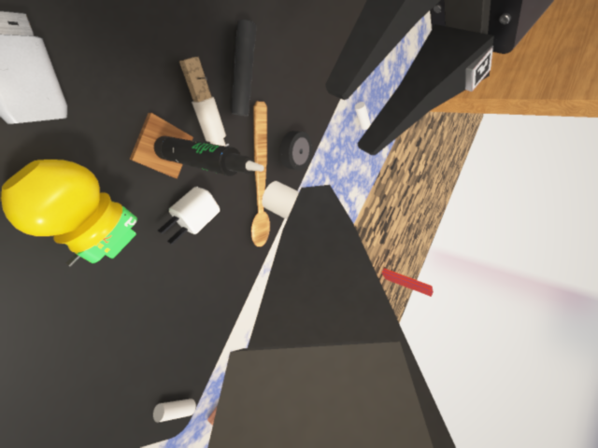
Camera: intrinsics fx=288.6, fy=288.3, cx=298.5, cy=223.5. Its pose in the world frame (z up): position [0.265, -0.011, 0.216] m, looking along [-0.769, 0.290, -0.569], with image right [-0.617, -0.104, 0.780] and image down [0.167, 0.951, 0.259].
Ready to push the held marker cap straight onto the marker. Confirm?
Not yet. Swing the held marker cap's rear end 11° toward the top of the picture and 13° to the near side, pivoting on its leading end. Move the held marker cap 12.1 mm toward the top of the picture and 3.3 mm to the far side. Then slide it straight on.
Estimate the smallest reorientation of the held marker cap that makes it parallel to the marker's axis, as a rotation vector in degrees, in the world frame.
[13, 10, 0]
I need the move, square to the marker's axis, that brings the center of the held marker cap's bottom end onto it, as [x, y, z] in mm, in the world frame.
[-5.8, -11.1, 0.0]
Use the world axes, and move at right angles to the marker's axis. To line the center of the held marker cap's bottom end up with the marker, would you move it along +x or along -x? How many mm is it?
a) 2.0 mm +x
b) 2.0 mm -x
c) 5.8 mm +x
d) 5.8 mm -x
d
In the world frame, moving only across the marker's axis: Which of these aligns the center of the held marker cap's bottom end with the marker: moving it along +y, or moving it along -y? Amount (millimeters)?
-y, 11.1 mm
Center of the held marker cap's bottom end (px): (270, 194)
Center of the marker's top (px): (261, 168)
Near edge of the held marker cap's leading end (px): (263, 193)
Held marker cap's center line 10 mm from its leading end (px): (286, 202)
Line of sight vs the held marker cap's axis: 62°
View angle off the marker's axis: 45°
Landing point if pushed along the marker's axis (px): (252, 189)
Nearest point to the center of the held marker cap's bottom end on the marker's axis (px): (280, 172)
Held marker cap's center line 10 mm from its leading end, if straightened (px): (285, 198)
